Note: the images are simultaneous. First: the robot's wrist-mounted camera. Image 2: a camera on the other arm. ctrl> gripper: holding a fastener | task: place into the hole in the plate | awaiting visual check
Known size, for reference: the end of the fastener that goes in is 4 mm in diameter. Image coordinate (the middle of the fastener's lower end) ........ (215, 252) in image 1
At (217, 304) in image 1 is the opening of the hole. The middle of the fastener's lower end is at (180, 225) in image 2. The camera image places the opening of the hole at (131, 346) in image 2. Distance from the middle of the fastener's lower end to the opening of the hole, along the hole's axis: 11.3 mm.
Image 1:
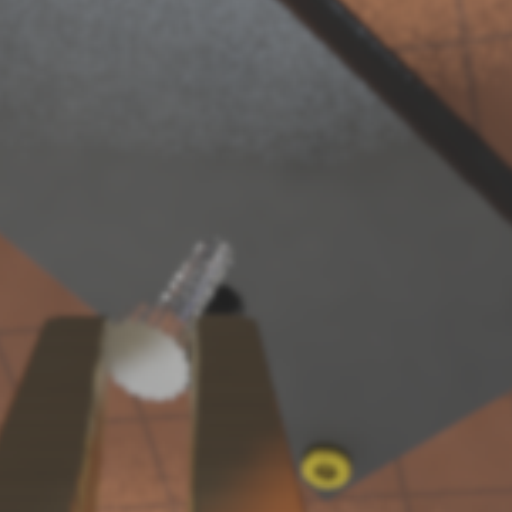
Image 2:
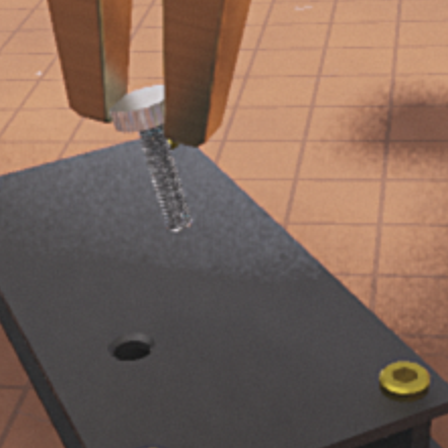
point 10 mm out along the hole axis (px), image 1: (203, 357)
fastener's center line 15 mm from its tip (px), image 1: (162, 334)
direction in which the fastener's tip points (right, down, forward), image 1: [0.36, -0.50, 0.79]
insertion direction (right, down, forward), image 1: [0.16, -0.54, 0.83]
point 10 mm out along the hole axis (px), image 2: (122, 289)
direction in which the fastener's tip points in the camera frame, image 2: [0.26, 0.78, 0.57]
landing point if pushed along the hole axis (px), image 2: (187, 289)
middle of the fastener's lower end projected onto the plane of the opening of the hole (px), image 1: (231, 195)
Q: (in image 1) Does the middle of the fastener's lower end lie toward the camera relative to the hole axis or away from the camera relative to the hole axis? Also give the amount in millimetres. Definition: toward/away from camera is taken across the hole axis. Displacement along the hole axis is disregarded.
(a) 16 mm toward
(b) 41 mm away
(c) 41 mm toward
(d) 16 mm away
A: a
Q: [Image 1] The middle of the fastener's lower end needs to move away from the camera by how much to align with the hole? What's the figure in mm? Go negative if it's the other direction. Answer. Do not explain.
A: 16
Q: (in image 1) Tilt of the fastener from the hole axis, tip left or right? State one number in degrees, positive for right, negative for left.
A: 11.7
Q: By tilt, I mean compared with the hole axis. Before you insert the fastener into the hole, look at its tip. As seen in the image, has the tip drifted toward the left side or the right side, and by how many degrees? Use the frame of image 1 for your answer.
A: The right side, 11.7 degrees
